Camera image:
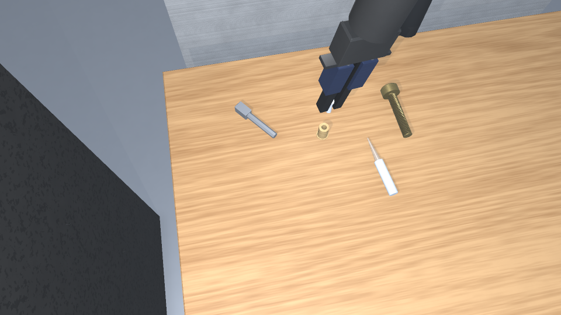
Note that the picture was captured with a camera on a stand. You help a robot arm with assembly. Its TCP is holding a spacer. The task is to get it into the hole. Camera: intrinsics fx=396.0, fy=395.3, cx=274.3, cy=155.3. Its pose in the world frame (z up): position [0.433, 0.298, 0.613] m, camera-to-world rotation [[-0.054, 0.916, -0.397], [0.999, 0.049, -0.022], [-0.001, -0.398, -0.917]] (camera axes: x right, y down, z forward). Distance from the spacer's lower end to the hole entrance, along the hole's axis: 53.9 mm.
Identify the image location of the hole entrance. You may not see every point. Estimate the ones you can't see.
[324, 127]

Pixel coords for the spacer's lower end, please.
[328, 110]

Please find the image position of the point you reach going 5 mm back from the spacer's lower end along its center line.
[328, 109]

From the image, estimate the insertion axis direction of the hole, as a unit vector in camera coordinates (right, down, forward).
[0.00, 0.40, 0.92]

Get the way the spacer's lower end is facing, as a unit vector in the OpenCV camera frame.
[0.01, 0.42, 0.91]

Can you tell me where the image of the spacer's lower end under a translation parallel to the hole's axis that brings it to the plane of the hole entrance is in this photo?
[324, 127]

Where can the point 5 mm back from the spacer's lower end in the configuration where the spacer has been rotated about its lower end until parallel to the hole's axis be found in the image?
[328, 109]

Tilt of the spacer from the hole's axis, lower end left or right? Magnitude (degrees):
Unclear from this view: somewhere between 20.0° left and 28.0° right. A closer look or another angle would help.

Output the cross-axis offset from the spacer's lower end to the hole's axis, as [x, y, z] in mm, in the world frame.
[0.3, -0.7, 0.0]

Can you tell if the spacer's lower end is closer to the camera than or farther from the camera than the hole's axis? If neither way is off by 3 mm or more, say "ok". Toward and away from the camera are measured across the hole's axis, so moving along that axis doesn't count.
ok

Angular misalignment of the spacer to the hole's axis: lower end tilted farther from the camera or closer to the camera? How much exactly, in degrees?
Can't tell exactly from this view: somewhere between 43.0° closer and 12.0° farther. A closer look or another angle would help.
